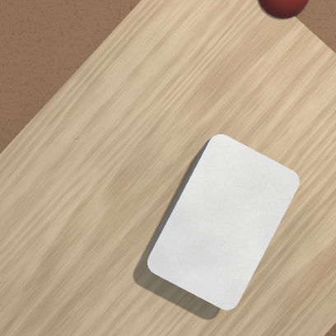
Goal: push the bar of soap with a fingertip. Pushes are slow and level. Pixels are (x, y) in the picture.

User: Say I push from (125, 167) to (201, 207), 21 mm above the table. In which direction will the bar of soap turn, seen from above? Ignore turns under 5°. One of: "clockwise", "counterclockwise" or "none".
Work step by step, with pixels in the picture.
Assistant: In the picture, it goes mostly right.
The center of mass is at (220, 219).
The push's line passes through the center of mass.
Pushing right, through the center of mass, slides it with almost no turn.
Answer: none
